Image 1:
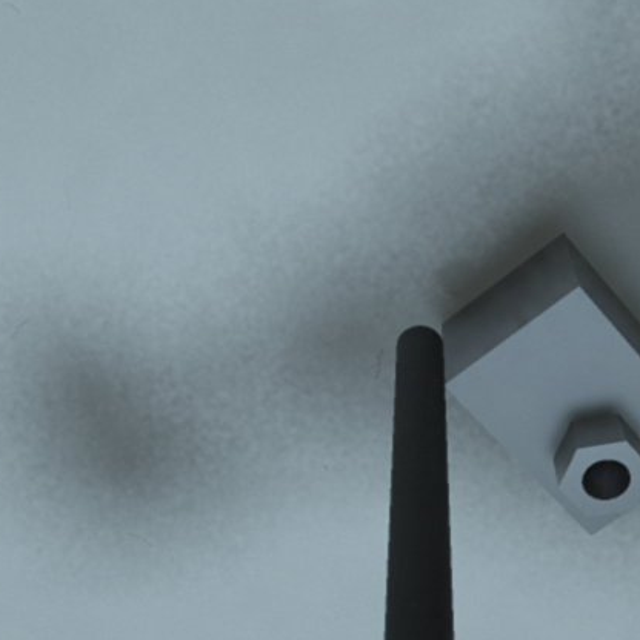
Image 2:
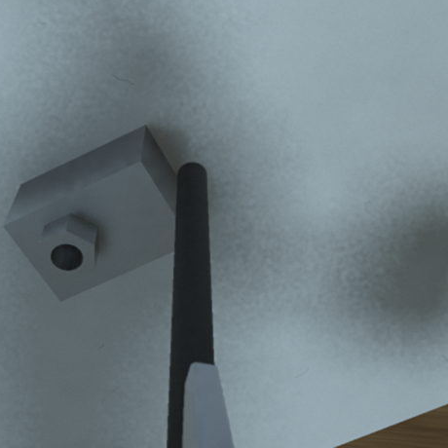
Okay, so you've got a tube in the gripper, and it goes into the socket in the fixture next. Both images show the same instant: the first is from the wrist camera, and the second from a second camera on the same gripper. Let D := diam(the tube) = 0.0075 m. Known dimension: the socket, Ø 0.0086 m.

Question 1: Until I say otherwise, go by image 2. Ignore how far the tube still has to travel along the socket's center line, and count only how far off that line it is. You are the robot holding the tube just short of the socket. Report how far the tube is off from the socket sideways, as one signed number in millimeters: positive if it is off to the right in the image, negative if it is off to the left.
+29 mm

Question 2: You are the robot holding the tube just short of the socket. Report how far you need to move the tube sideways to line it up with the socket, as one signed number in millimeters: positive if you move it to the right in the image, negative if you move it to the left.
-29 mm

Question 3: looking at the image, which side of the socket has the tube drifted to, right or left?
right

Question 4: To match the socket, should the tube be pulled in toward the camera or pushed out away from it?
Pushed out
